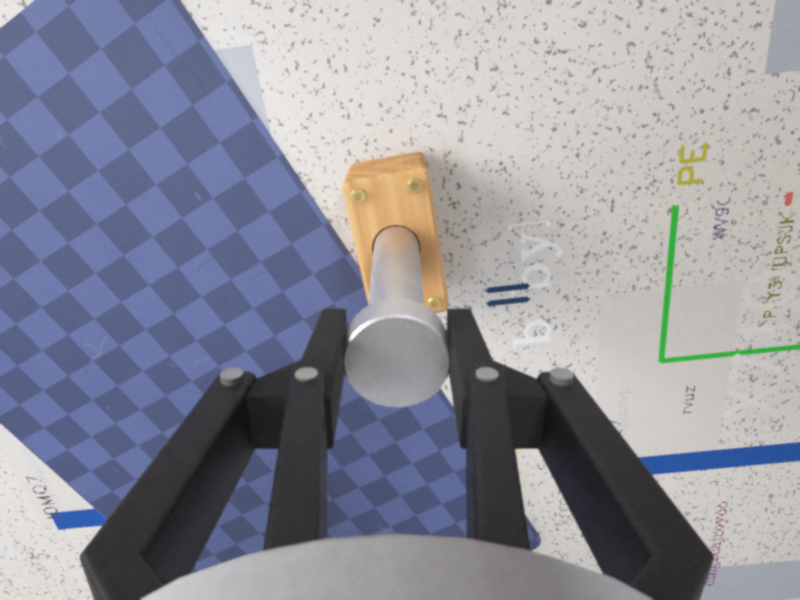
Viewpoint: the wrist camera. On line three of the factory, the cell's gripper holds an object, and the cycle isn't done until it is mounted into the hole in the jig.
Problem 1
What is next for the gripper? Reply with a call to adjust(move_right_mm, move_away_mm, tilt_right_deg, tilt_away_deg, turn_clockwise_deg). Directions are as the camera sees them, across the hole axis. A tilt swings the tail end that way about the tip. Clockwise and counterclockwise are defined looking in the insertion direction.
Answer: adjust(-0.1, 0.8, 0, 0, 0)
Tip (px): (396, 247)
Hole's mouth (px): (396, 248)
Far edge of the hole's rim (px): (396, 271)
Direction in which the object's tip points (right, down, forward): [0.00, -0.43, 0.90]
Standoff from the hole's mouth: 1 mm
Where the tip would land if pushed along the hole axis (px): (396, 246)
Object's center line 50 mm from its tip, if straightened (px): (396, 306)
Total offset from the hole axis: 1 mm
